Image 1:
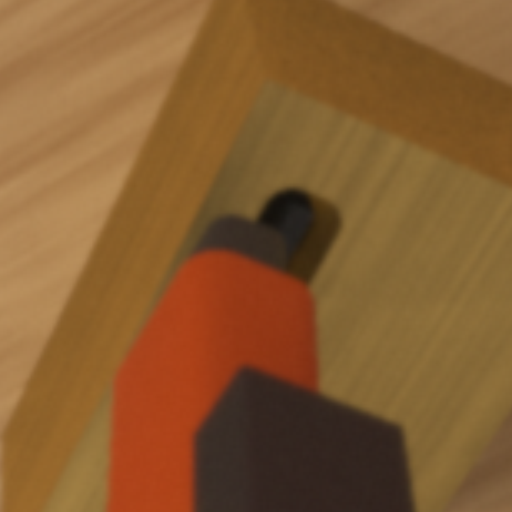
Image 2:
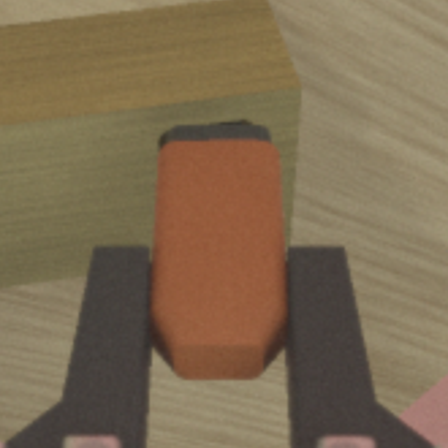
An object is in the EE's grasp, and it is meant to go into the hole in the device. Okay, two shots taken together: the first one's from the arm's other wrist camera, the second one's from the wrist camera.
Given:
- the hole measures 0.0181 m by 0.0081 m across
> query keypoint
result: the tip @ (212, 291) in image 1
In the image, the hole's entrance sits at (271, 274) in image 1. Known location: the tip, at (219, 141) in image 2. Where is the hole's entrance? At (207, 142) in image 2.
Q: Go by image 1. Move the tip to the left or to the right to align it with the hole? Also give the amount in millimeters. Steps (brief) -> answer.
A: Tip at (212, 291), hole at (271, 274)
Gap along the axis ≈ 9.3 mm
Pushed straight in, it lands at (204, 242)
Its miss has a component of 59.7 px to the left
Scale that way ≈ 10.41 px/mm
Offset = 59.7 / 10.41 = 5.7 mm
Final answer: right, 5.7 mm
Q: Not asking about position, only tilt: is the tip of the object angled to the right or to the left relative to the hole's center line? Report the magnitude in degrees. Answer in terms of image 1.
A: right, 7°
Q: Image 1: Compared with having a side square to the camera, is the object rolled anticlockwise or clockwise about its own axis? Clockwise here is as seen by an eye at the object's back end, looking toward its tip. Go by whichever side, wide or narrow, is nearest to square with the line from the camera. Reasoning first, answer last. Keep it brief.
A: Across its tip, its midline runs from (175, 276) to (249, 306)
Square to the camera, that would run from (171, 291) to (254, 291)
So it's rolled about 27° clockwise
Final answer: clockwise
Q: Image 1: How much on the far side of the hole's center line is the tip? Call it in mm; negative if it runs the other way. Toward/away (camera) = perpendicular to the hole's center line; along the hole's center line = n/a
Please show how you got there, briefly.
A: Image 1: tip at (212, 291), hole at (271, 274)
Image 2: tip at (219, 141), hole at (207, 142)
Let g be the gap along the axis, d the offset away from image 1's camera, and s the offset to the right in image 1
s ≈ -5.7 mm
In image 1 it looks 0.2 mm out along the axis: 0.5 g + 0.87 d + 0.03 s = 0.2
In image 2 it looks 2.0 mm across the axis (right is positive): -0.9 d + 0.43 s = 2.0
Solving: g = 9.3 mm, d = -4.9 mm
Final answer: -4.9
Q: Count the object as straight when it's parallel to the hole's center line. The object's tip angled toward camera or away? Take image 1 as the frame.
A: toward
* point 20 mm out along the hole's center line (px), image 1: (296, 386)
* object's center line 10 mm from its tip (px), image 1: (212, 364)
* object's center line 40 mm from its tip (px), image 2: (218, 319)
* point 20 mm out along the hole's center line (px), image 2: (228, 217)
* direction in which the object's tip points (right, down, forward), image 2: [0.02, -0.79, 0.62]
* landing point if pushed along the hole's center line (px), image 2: (209, 108)
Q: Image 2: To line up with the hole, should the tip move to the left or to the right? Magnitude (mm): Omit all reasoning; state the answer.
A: left, 2.0 mm
